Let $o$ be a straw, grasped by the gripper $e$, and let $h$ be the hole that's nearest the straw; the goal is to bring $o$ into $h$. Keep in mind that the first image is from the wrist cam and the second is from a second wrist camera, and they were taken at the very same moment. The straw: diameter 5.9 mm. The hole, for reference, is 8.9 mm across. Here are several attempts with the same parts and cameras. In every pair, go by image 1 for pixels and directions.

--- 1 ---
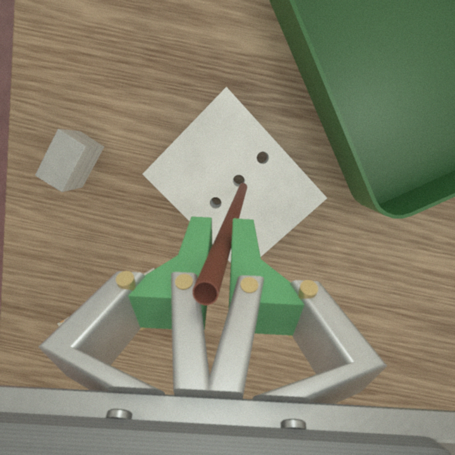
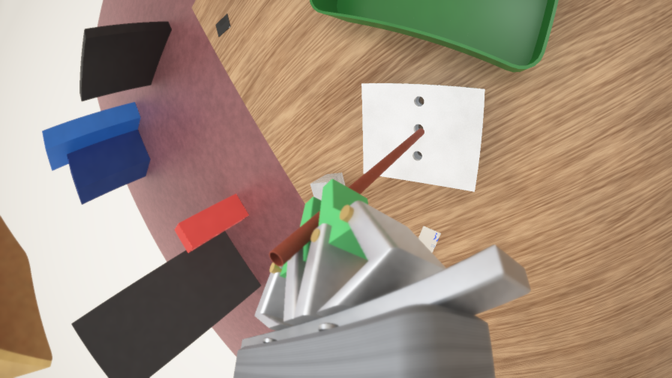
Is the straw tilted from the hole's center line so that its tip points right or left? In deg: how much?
Right, 3°

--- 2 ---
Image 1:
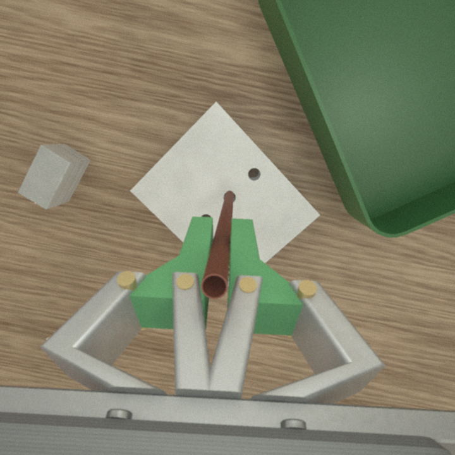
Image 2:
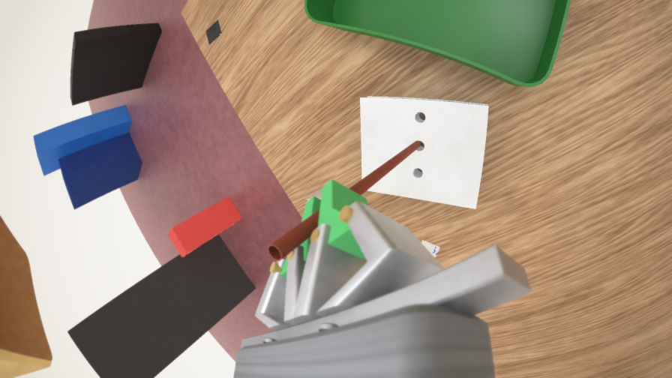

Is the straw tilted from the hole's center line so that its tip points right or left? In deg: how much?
0°

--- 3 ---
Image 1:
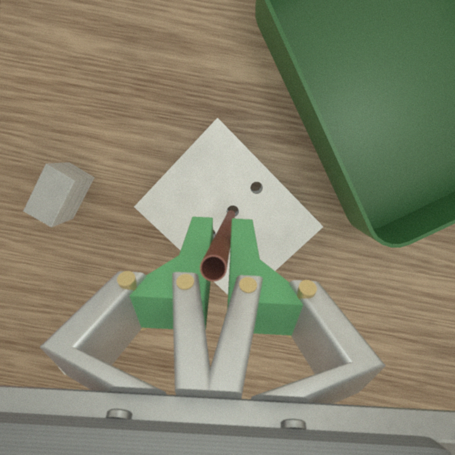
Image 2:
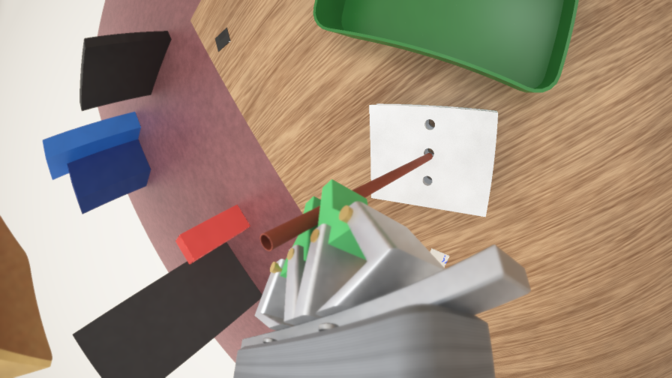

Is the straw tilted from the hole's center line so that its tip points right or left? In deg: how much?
0°

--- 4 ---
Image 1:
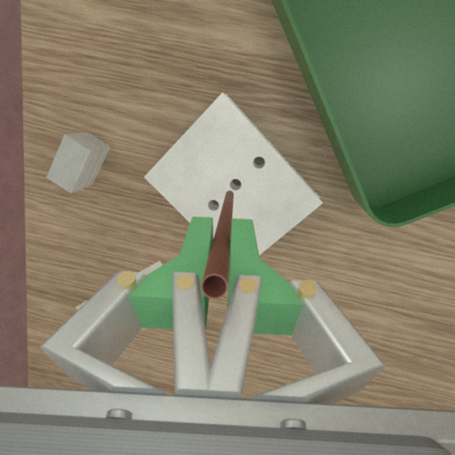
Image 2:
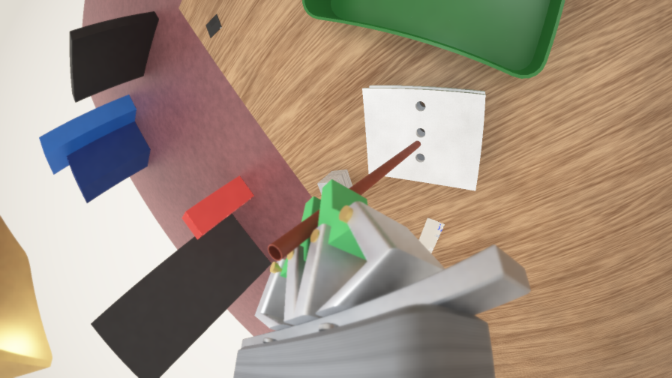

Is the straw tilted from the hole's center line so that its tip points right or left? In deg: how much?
Left, 6°
